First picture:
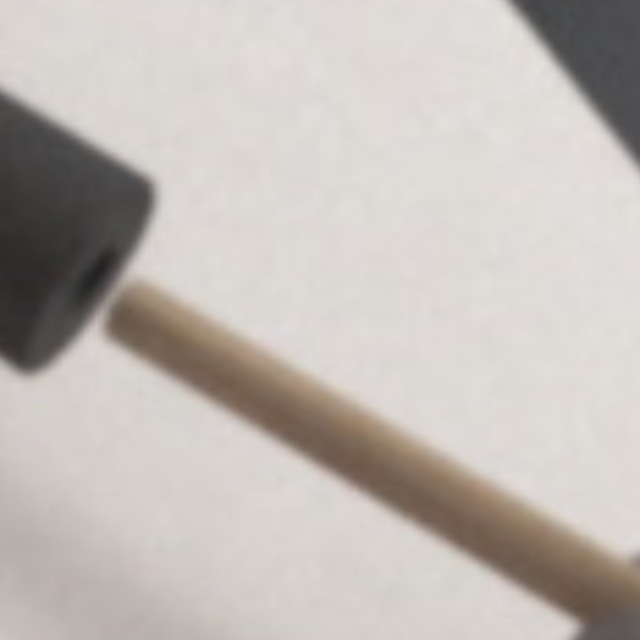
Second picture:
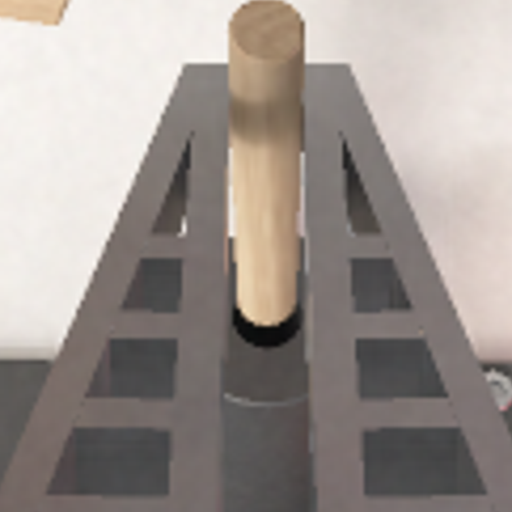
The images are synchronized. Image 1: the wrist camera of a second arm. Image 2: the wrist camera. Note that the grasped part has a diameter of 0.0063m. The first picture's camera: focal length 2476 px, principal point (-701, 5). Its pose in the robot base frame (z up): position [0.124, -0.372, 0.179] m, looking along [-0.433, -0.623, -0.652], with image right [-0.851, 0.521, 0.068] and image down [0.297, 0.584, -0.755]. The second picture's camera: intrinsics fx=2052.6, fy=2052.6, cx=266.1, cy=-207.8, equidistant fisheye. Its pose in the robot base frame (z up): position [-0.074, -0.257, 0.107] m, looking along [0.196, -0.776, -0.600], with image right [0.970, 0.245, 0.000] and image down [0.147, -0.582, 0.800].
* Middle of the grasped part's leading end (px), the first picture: (118, 305)
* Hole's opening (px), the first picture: (92, 281)
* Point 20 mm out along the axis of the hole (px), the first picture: (299, 411)
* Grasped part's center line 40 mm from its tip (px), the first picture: (564, 569)
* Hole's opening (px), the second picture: (267, 315)
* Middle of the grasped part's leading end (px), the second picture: (266, 298)
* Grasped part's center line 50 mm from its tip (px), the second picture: (266, 94)
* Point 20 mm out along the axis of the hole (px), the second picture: (267, 240)
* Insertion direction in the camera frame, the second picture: [0.00, 0.60, 0.80]
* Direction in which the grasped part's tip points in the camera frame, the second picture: [0.00, 0.57, 0.82]
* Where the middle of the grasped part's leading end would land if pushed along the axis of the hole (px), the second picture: (266, 309)
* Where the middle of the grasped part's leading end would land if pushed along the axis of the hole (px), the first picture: (90, 287)

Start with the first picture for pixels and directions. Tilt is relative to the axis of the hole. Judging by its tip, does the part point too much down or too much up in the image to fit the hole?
down

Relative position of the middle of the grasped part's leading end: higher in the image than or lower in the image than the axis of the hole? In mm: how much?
Lower, 1 mm

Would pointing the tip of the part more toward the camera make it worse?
No

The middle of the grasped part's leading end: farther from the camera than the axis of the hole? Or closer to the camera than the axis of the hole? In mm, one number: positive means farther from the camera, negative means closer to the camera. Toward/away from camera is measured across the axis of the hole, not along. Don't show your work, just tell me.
1
